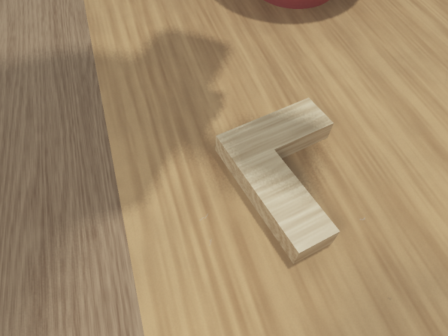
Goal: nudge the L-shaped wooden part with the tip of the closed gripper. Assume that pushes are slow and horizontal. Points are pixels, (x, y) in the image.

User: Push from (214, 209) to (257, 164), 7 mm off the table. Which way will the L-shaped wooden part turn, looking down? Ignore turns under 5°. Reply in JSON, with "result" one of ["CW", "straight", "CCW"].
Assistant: {"result": "CW"}
